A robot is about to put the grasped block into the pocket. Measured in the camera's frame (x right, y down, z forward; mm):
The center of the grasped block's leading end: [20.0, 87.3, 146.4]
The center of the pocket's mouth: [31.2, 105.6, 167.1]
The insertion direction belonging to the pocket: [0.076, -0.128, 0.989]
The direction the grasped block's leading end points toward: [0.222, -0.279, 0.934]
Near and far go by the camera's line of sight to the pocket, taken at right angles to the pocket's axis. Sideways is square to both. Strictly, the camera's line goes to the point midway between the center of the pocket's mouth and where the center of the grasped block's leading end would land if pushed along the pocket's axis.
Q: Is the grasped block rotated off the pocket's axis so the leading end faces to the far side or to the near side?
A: Near side

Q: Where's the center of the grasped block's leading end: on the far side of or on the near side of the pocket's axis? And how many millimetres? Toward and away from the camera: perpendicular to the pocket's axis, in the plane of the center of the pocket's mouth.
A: Near side, 21.8 mm

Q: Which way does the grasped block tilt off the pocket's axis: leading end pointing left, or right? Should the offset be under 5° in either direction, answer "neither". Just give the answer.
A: Right

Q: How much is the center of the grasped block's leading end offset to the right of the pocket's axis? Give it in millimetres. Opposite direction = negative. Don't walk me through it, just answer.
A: -7.1
